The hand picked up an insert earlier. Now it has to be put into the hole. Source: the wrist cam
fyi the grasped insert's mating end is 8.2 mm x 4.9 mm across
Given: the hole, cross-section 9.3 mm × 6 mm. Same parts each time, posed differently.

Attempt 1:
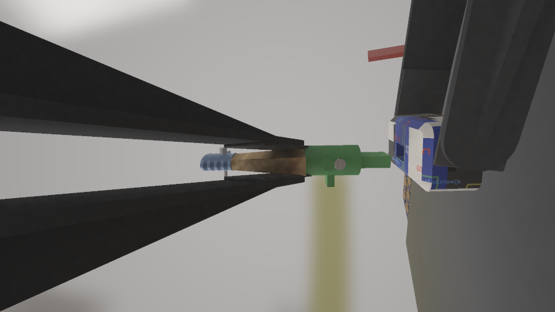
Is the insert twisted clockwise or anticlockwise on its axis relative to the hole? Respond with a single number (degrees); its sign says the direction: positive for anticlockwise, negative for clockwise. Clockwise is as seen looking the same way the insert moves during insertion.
0

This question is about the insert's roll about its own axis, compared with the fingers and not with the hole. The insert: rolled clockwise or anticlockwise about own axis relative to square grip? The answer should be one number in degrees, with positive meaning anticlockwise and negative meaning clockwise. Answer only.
-14

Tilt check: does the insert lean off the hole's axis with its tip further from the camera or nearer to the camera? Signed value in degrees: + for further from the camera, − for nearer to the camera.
6

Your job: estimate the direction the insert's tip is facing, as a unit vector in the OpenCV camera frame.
[1.00, -0.01, -0.07]

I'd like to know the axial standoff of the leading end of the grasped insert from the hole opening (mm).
4.0 mm

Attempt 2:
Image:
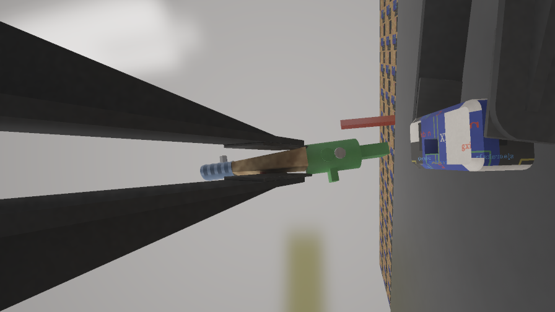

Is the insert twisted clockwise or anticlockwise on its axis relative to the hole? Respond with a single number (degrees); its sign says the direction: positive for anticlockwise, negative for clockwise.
9

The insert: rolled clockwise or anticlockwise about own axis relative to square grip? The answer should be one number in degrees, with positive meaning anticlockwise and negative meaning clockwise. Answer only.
9

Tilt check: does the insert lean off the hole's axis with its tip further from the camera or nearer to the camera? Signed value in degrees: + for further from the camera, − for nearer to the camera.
2

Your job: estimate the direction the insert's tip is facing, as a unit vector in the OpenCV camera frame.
[0.99, -0.13, -0.02]

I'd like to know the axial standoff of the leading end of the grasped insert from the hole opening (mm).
14.3 mm

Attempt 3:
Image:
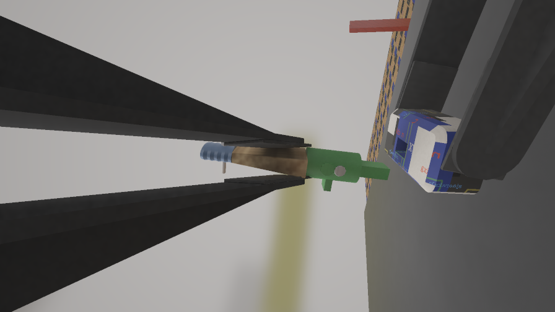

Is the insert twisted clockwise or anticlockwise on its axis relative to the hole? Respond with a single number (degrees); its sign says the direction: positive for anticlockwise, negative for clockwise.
4

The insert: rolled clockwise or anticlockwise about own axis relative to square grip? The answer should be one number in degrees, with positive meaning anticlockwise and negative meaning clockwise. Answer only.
-18

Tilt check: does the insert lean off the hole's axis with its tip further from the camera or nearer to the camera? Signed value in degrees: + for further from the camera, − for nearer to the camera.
2

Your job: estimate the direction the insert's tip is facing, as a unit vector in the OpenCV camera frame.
[0.99, 0.12, -0.02]

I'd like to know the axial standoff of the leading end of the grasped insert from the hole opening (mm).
3.5 mm

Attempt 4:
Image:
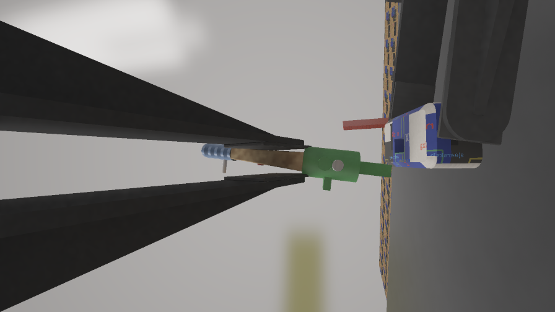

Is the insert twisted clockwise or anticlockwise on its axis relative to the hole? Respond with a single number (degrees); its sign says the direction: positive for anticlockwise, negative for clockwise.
-2

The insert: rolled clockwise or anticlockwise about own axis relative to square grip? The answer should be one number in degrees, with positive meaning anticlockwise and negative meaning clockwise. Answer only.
-2

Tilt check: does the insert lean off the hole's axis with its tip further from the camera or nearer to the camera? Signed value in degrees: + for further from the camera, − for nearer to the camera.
-5

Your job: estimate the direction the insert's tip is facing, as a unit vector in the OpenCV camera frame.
[0.98, 0.11, -0.15]

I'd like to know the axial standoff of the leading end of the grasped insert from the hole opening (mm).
5.8 mm

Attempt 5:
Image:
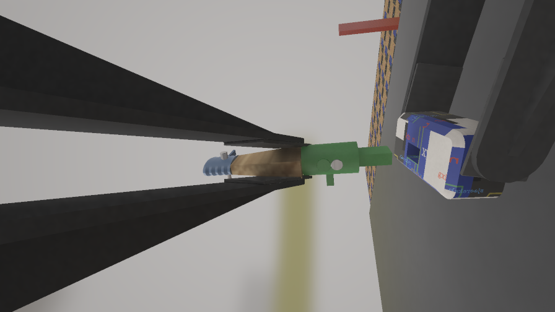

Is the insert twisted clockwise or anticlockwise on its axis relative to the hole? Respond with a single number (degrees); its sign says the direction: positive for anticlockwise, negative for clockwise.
-2

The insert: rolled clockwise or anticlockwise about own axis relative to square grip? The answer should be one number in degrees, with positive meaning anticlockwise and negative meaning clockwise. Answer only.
-23

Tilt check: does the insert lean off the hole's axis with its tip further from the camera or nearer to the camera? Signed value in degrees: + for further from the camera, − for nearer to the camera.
-10

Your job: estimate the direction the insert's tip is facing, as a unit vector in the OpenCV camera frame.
[0.98, -0.07, -0.21]

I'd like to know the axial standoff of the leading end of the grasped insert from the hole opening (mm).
8.3 mm

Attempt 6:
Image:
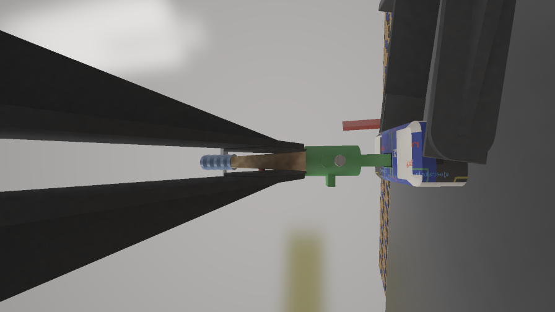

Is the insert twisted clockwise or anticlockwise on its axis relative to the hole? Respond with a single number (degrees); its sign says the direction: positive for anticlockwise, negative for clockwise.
0

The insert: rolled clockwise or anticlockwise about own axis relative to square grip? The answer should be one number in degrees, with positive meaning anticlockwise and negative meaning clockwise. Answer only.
0

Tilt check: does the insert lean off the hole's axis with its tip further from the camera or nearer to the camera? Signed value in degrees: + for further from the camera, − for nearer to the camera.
0

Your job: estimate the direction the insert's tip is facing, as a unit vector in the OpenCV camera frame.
[1.00, -0.01, -0.07]

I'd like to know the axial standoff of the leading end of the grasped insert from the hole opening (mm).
0.2 mm

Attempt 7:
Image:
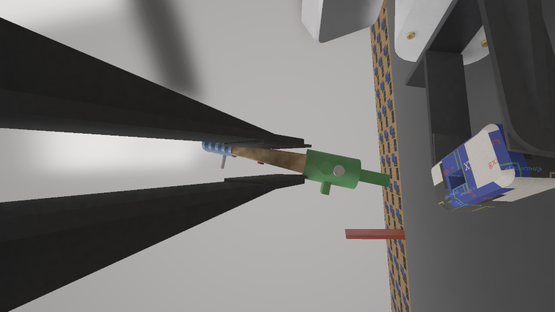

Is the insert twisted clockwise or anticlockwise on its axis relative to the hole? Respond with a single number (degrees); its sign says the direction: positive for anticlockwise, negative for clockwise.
-24

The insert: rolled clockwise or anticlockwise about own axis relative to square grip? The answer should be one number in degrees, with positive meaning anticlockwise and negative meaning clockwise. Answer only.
0

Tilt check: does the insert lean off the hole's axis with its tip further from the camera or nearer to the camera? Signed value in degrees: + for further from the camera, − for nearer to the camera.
0

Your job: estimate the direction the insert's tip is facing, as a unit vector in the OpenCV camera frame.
[0.98, 0.20, -0.08]

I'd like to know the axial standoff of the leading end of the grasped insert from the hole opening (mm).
27.2 mm

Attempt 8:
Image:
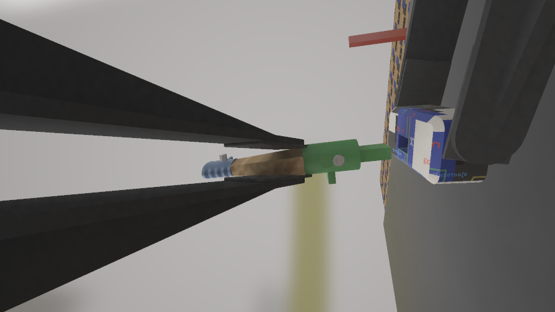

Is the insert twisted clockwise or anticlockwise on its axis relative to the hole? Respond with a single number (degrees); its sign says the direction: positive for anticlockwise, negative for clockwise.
3

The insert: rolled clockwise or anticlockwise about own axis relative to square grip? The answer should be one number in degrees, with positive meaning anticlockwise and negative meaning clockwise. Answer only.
-15

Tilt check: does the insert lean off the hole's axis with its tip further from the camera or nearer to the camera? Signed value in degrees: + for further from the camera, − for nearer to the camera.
-2

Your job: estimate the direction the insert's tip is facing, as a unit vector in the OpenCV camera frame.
[0.99, -0.11, -0.13]

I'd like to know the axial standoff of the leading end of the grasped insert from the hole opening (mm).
5.5 mm
